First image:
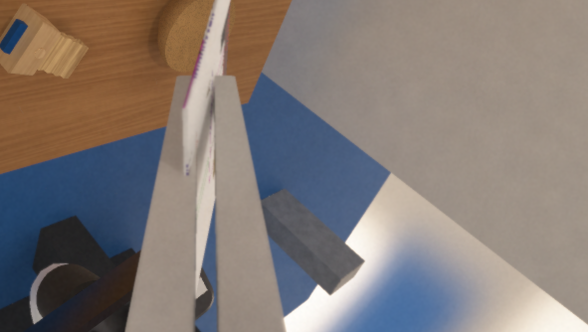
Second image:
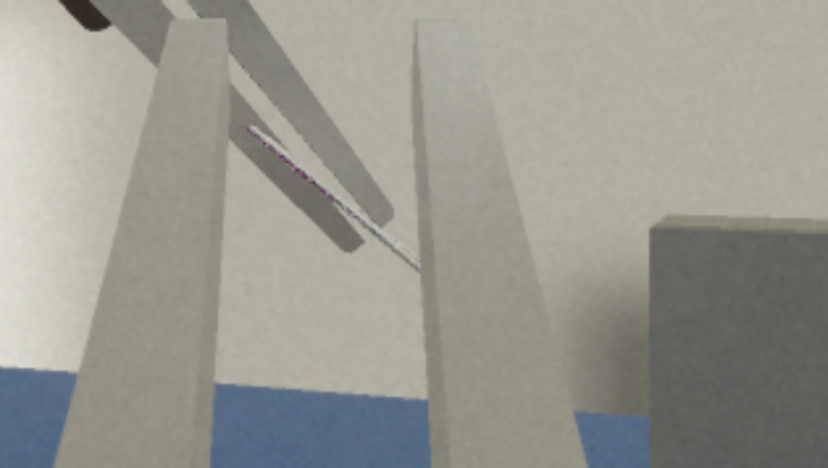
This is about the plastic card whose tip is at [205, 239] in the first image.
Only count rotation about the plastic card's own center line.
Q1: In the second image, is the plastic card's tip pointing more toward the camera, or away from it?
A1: Toward
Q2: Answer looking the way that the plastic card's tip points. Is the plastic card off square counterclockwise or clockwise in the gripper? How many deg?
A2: 10° clockwise
